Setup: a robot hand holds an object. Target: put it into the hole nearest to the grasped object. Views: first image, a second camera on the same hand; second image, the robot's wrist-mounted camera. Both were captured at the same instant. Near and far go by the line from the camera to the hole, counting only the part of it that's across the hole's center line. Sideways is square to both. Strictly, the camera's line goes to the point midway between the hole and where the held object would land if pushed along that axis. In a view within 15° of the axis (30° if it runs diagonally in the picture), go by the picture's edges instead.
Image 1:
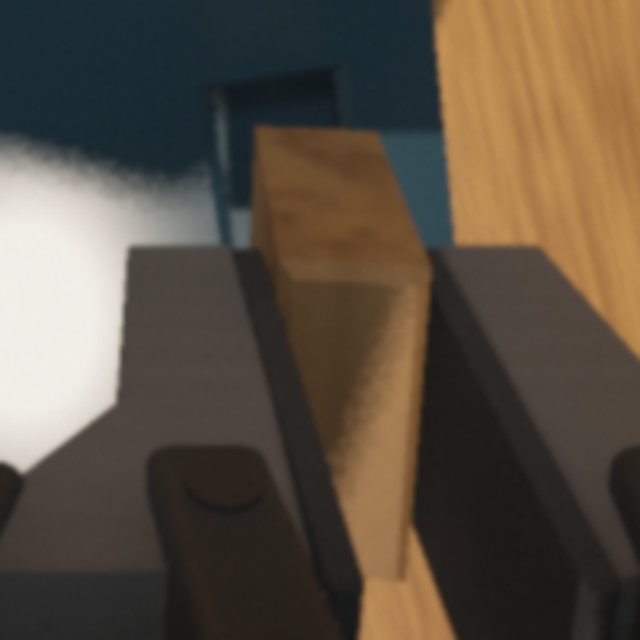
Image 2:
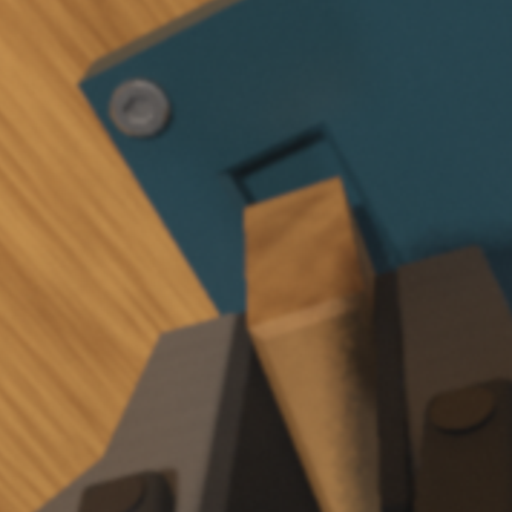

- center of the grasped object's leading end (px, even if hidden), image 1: (307, 257)
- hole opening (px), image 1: (290, 213)
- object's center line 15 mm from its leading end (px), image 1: (327, 352)
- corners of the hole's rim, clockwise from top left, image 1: (210, 95), (336, 75), (365, 324), (246, 341)
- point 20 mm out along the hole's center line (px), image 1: (336, 339)
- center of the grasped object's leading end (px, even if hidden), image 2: (329, 290)
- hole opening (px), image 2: (330, 253)
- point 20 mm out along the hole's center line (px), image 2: (325, 347)
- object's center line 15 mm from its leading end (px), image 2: (342, 369)
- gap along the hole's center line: 0.82 cm
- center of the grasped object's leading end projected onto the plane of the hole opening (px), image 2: (331, 255)
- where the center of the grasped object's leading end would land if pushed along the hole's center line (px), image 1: (289, 210)

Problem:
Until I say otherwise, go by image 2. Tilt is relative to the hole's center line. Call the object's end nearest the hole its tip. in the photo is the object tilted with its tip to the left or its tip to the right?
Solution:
left

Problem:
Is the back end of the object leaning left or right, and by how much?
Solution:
Right, 6°

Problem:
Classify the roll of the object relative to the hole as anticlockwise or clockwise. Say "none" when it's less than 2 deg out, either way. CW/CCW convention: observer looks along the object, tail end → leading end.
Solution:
clockwise

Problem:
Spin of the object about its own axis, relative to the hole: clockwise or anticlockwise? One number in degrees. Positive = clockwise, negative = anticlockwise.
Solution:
+10

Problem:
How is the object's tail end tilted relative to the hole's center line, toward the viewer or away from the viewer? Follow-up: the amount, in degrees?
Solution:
1 deg away

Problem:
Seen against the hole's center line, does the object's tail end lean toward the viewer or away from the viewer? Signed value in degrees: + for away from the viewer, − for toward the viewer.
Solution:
+1

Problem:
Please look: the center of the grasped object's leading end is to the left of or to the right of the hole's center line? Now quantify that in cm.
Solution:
0.01 cm right

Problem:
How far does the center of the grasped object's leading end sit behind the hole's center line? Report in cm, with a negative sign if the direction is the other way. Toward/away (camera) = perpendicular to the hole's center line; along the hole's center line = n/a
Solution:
+0.02
